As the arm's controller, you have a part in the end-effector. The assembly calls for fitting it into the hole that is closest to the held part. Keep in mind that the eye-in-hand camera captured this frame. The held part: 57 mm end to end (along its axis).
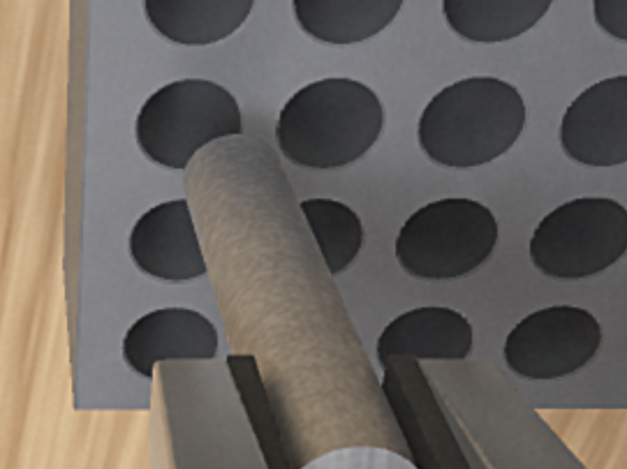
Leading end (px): [232, 179]
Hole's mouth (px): [189, 126]
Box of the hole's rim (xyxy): [137, 81, 241, 170]
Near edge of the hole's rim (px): [177, 83]
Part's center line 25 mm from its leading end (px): [275, 293]
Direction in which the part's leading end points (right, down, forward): [0.00, -0.49, 0.87]
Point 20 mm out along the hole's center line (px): [211, 216]
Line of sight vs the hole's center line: 31°
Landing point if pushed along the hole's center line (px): [219, 129]

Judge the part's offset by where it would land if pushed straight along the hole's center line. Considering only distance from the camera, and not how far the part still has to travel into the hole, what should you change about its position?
Move it closer to the camera

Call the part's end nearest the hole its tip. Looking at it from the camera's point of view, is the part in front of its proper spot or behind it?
behind

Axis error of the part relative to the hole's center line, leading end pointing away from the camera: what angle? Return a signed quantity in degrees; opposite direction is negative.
4
